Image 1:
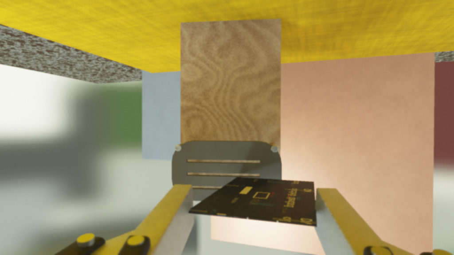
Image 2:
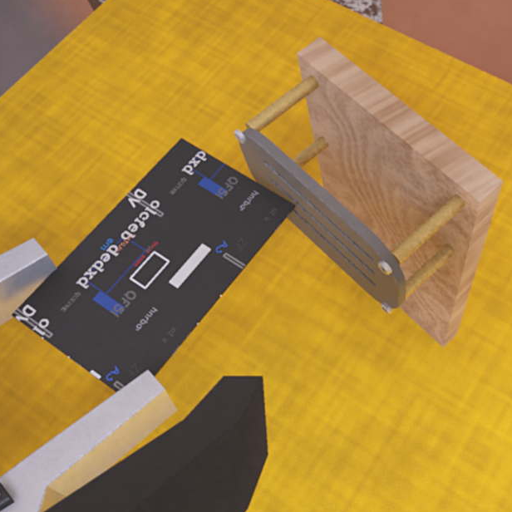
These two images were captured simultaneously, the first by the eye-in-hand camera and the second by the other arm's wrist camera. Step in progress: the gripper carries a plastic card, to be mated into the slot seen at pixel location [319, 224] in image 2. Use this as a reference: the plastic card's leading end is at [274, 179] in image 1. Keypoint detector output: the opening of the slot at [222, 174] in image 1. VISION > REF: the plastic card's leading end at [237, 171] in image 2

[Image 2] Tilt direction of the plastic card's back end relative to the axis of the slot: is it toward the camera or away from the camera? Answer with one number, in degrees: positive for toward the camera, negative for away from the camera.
6.0
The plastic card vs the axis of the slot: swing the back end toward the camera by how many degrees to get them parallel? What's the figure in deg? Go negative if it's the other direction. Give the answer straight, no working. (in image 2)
-6.0
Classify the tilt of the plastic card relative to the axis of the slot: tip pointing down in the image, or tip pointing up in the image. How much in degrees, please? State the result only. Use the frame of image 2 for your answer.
up, 10.0°
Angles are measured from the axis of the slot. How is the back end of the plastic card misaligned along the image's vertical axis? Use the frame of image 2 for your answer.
Tilted down
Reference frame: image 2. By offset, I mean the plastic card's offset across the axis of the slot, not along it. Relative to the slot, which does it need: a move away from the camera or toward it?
toward
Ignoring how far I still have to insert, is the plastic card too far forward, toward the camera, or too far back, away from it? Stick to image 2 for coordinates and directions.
It's too far back.
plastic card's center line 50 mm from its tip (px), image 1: [262, 196]
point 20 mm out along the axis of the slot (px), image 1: [219, 180]
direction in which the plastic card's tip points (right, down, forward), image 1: [0.30, -0.01, 0.95]
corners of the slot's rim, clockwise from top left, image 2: [269, 177], [373, 271], [373, 274], [270, 180]
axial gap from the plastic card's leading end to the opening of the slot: 6.9 mm
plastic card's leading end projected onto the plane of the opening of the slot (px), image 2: [251, 159]
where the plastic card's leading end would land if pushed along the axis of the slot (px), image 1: [273, 177]
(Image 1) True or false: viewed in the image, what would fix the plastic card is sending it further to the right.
False
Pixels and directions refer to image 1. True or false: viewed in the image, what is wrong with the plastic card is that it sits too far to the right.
True
